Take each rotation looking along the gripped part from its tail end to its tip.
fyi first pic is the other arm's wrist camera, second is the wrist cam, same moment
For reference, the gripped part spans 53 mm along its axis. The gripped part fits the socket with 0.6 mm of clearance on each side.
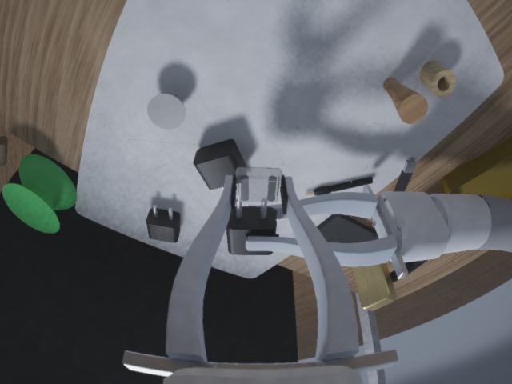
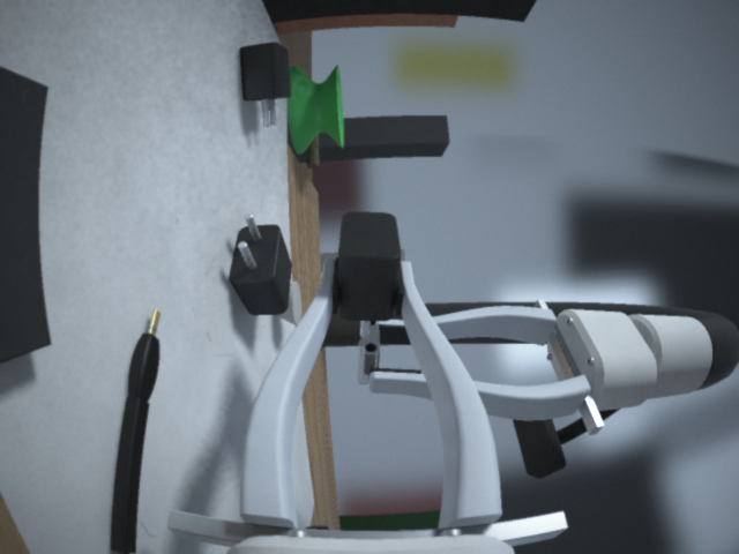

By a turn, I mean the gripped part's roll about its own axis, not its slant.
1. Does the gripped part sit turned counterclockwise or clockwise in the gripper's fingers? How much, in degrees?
0°
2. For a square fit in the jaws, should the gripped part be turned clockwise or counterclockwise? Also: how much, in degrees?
0°
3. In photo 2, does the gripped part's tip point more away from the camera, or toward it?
away
